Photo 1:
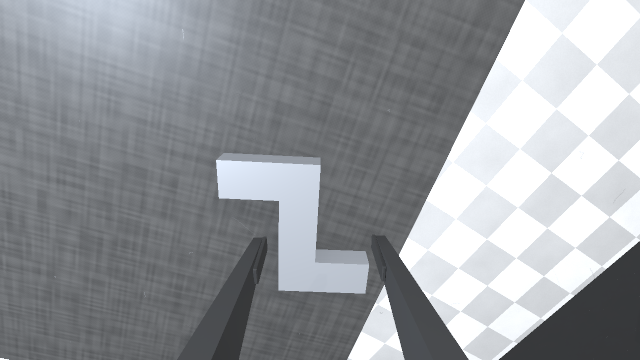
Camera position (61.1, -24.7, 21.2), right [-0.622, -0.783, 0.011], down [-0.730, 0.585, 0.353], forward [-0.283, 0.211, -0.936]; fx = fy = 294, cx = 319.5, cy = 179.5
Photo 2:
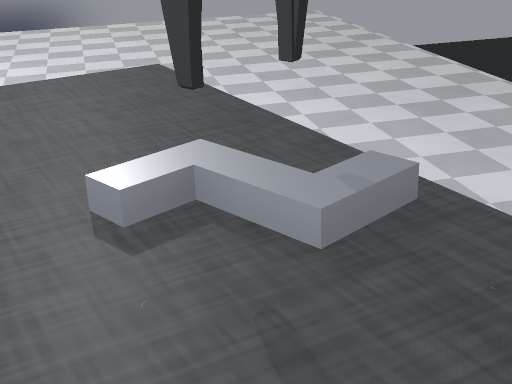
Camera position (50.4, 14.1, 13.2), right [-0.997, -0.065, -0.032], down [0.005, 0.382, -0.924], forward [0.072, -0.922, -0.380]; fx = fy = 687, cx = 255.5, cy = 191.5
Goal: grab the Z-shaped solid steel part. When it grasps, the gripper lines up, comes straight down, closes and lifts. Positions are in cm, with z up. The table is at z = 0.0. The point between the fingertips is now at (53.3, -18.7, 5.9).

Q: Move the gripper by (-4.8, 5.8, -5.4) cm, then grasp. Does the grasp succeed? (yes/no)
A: no

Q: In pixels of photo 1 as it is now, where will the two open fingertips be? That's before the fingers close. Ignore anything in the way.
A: (264, 281) and (337, 280)
